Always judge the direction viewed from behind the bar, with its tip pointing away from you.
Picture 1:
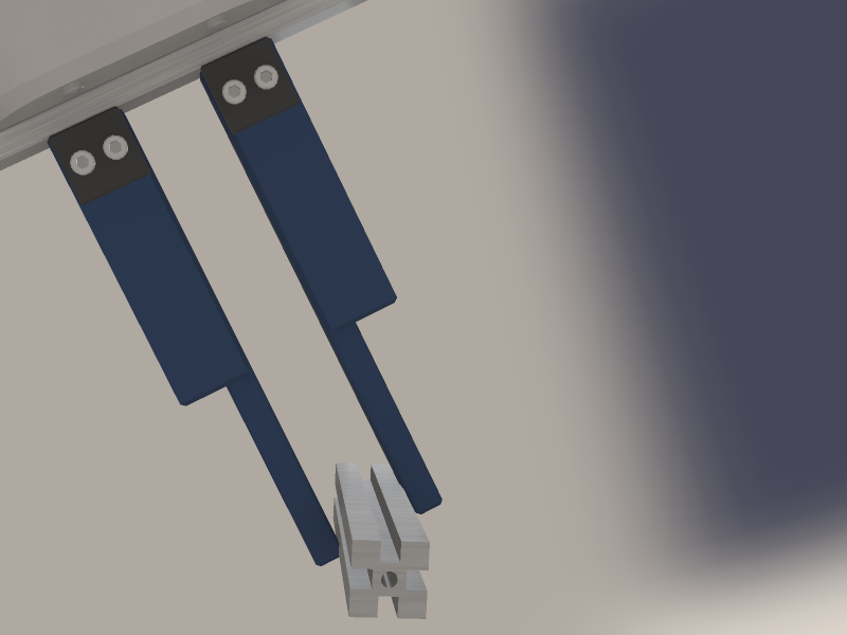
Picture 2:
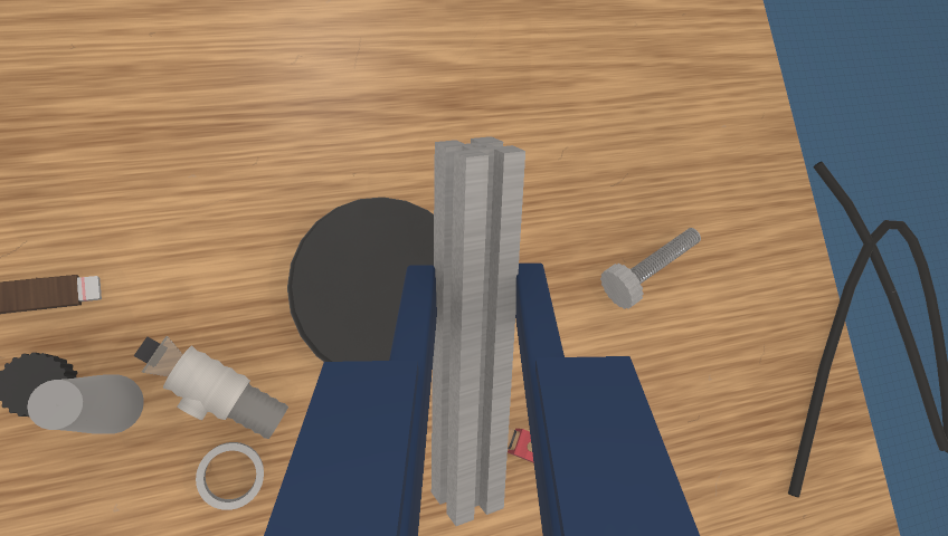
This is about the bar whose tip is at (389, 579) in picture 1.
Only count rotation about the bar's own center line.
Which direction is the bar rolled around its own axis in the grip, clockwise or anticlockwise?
Anticlockwise
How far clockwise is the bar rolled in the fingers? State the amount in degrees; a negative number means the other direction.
-28.9
